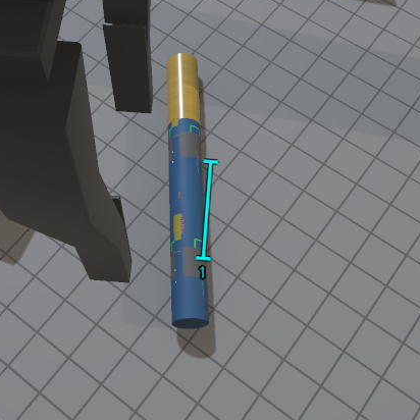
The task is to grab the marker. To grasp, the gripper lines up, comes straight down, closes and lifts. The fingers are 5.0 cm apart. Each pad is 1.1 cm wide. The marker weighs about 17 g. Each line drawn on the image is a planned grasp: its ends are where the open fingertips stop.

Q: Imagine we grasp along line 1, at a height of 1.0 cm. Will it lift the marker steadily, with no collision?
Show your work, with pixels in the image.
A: Open fingertips: (203, 258) and (210, 161)
Way in: a finger hits the marker at (189, 266).
Answer: No
